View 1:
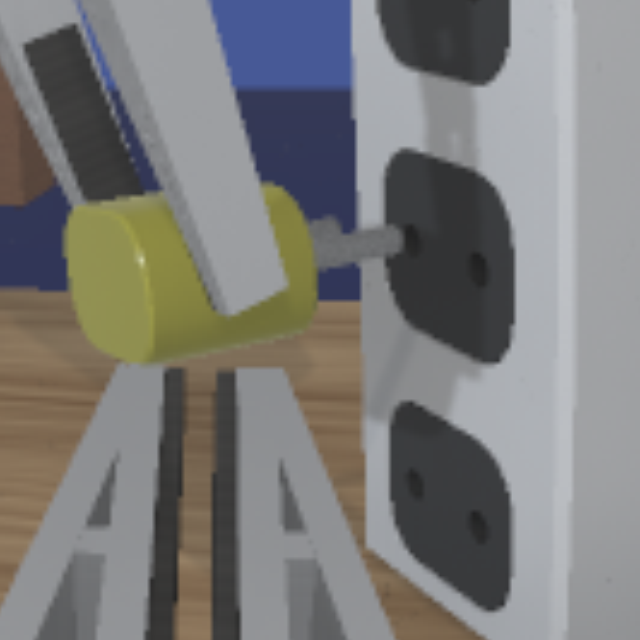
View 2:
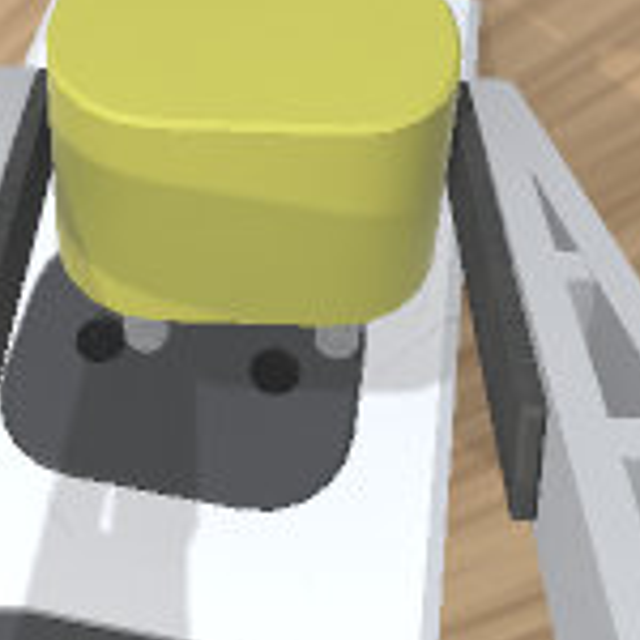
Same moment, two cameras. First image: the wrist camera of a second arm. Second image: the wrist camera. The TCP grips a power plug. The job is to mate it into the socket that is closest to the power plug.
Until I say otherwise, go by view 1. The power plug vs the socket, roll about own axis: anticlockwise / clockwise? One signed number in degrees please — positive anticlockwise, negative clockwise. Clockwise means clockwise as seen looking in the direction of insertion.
9
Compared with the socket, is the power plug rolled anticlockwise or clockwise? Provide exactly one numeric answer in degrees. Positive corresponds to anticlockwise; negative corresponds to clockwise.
9
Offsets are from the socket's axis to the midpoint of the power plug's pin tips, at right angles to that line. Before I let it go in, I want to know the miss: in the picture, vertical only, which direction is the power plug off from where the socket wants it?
Up
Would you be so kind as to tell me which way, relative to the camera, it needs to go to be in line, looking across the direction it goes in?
Toward the camera
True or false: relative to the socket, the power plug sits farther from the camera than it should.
True
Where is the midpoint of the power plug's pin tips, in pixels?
[366, 234]
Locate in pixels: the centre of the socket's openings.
[443, 255]
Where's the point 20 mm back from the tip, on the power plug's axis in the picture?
[246, 258]
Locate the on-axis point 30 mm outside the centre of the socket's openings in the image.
[264, 290]
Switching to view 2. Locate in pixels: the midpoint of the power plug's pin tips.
[241, 338]
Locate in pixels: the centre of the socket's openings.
[187, 355]
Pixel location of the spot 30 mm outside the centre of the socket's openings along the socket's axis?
[188, 164]
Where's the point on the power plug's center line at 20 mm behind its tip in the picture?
[247, 203]
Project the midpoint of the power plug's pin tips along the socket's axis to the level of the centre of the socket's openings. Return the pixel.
[239, 396]
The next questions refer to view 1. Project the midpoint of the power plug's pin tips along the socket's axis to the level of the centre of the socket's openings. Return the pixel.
[421, 223]
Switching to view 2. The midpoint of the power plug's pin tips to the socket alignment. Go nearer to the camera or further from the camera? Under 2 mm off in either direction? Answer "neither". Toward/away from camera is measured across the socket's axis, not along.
Further
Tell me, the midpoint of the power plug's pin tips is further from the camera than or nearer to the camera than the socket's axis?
Nearer
